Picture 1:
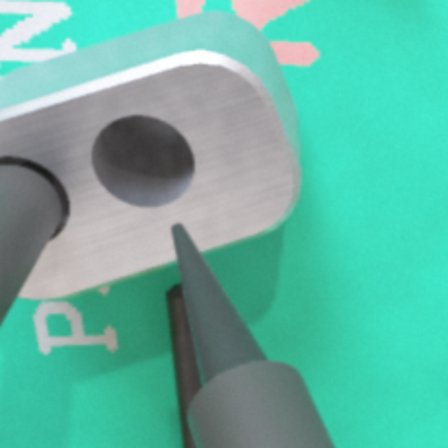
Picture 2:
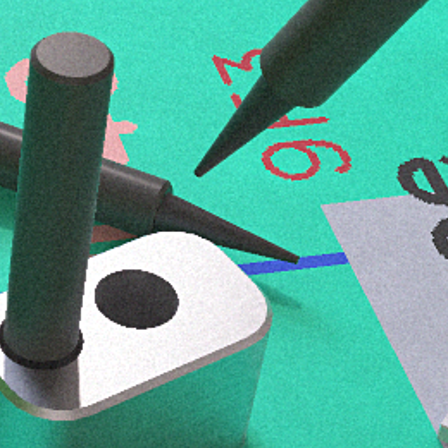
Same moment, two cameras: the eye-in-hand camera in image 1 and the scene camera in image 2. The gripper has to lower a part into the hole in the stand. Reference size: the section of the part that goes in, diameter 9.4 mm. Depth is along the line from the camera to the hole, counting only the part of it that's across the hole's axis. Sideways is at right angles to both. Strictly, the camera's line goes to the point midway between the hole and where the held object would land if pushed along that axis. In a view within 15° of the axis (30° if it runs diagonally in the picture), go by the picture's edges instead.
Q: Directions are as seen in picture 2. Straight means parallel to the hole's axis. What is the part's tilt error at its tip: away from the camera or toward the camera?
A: The tip is off by 9° away from the camera.
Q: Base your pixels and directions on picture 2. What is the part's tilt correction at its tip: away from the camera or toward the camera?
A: The tip needs 9° toward the camera.
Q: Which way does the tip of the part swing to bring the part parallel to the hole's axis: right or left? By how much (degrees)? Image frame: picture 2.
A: 24° right
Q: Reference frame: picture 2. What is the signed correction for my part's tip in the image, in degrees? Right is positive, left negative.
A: 24°
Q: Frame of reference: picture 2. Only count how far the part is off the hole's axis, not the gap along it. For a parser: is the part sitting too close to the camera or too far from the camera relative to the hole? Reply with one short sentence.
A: It is too far from the camera.
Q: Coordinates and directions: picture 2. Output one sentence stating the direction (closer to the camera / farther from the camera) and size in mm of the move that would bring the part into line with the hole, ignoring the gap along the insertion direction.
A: Move it 4.5 mm closer to the camera.
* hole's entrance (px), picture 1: (144, 162)
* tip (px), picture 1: (177, 228)
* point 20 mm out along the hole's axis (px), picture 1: (125, 207)
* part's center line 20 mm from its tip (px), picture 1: (216, 324)
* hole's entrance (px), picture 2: (136, 298)
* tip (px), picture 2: (198, 173)
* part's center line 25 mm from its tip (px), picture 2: (269, 100)
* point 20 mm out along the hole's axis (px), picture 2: (148, 224)
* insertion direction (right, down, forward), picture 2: [-0.02, 0.72, 0.69]
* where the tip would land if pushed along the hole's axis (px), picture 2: (177, 289)
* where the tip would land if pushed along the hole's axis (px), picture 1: (196, 156)
